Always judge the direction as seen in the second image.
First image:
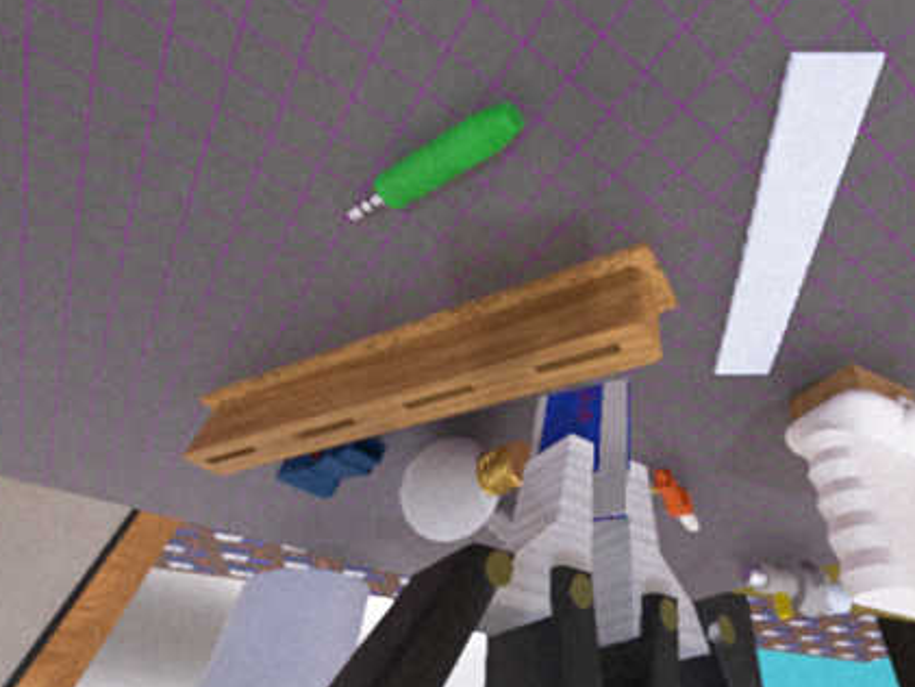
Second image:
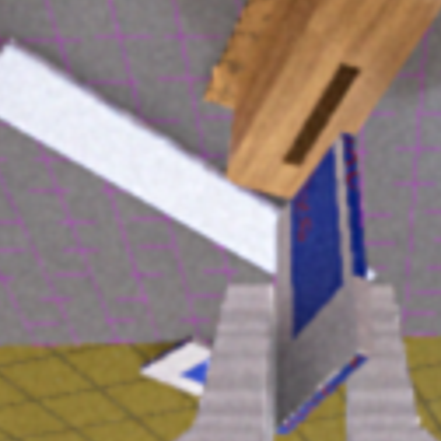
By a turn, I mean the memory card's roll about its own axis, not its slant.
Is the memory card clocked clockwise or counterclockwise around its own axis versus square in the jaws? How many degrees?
clockwise, 26 degrees
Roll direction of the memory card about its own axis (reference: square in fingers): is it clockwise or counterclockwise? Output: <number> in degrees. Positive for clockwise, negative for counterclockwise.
26
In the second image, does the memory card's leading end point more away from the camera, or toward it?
away
